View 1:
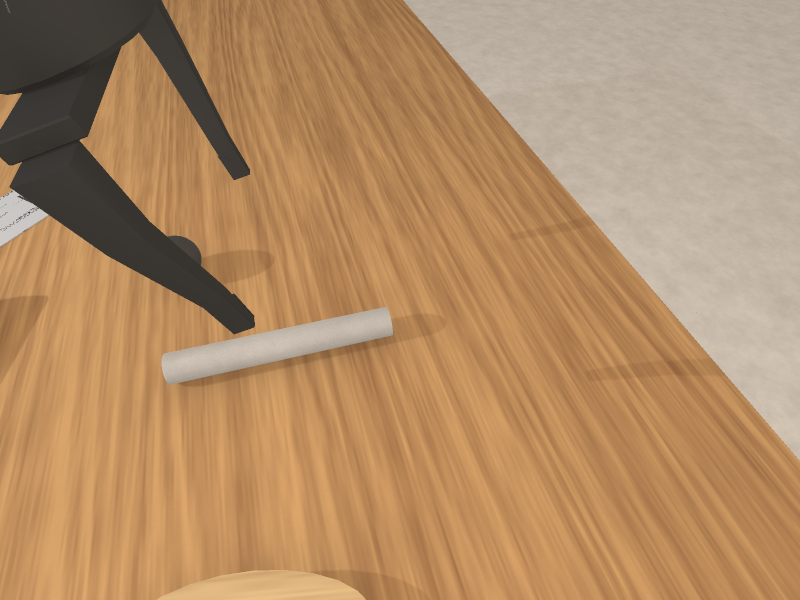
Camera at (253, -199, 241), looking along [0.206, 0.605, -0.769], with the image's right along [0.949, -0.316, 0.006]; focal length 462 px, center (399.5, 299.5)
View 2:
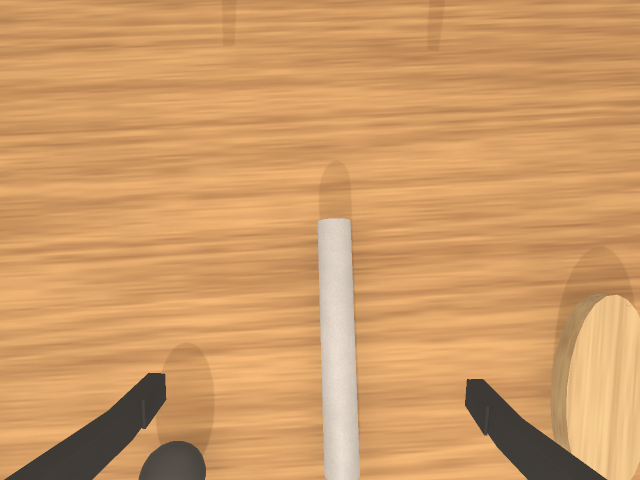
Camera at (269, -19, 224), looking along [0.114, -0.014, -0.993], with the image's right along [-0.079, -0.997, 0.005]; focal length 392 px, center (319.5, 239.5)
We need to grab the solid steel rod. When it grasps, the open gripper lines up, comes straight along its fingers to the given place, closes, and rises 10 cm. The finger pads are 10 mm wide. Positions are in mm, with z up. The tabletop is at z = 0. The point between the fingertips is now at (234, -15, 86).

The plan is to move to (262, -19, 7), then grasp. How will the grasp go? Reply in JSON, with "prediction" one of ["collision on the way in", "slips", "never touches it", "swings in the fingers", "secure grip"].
{"prediction": "secure grip"}

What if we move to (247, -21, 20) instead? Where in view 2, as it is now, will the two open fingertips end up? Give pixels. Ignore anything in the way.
(226, 326) and (426, 329)

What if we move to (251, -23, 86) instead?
(187, 332) and (482, 338)
